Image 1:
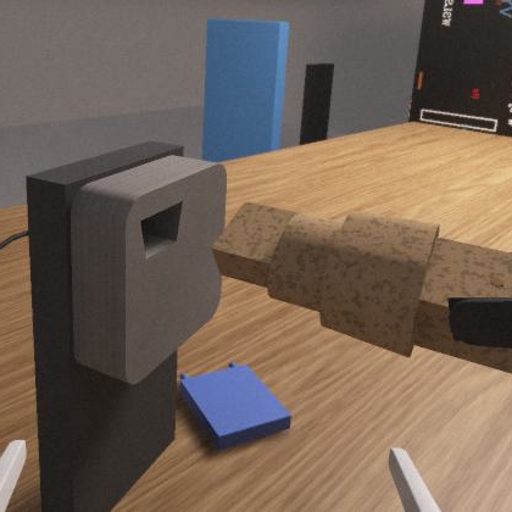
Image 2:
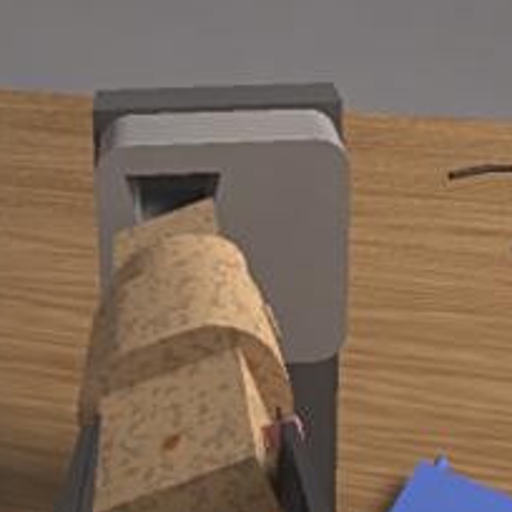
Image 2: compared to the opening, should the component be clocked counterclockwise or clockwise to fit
clockwise

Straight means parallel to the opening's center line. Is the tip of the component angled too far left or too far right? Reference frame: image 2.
Too far left

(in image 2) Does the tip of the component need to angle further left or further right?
Further right

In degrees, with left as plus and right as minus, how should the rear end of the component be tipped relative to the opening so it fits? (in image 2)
+2°

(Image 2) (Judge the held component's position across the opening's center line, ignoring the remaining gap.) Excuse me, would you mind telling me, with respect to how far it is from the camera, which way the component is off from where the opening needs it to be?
Too near the camera

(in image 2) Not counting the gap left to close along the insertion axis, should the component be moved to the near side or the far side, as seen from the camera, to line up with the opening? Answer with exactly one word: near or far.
far
